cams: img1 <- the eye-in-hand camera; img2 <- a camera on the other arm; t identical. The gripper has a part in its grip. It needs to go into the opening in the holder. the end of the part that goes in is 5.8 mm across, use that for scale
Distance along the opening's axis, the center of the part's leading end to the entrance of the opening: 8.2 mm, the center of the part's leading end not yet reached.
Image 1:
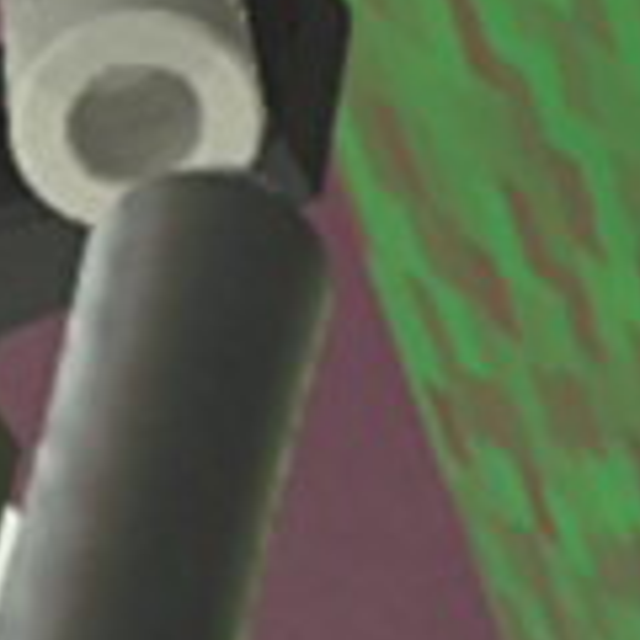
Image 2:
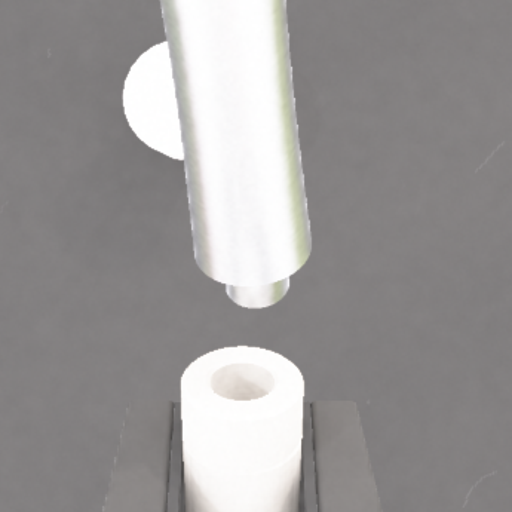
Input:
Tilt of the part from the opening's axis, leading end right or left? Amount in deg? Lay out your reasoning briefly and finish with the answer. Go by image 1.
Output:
Leading end at (222, 218)
20 mm back along its center line: (154, 487)
If it were straight, that would be at (270, 489)
The difference has a component of 113.6 px left
At about 26.22 px/mm, that's 113.6 / 26.22 = 4.3 mm
Its rear end leans asin(4.3 / 20) = 12° that way, so its leading end points right
Answer: right, 12°
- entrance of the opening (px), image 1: (137, 126)
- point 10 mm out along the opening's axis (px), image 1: (153, 243)
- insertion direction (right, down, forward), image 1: [0.00, -0.57, 0.82]
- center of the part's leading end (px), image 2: (257, 287)
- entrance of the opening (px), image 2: (242, 378)
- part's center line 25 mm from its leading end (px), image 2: (228, 41)
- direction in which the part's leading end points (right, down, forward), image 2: [0.10, 0.79, 0.60]
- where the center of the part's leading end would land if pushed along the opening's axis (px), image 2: (257, 361)
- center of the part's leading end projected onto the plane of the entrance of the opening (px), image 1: (206, 123)
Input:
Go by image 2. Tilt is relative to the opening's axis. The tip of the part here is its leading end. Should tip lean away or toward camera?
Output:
toward
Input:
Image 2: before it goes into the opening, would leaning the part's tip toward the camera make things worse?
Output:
no
